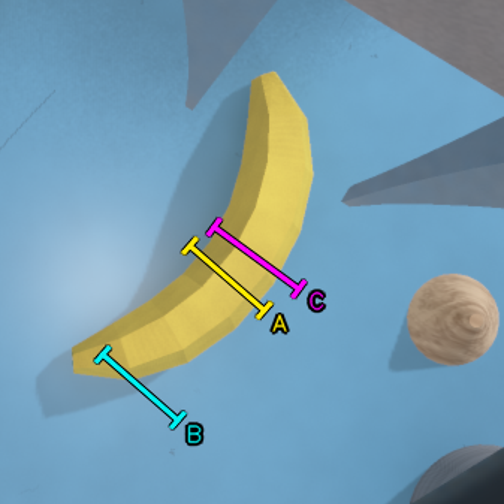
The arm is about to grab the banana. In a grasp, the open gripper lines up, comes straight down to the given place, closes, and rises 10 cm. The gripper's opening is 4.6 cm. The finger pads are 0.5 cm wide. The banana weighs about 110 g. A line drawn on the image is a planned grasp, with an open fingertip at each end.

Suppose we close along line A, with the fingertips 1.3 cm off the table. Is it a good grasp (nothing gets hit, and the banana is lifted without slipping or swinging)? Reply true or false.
true
